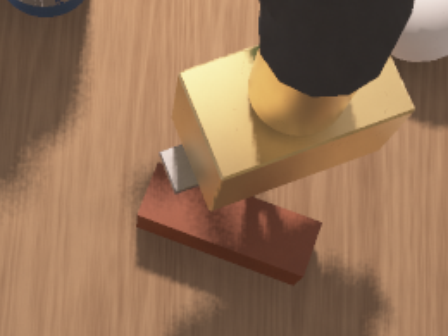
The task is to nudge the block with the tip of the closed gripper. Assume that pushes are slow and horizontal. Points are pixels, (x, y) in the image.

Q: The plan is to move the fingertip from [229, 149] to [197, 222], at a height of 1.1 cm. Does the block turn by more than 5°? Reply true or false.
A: true

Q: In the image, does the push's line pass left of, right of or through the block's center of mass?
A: Left of it

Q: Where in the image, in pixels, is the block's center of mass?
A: [226, 224]
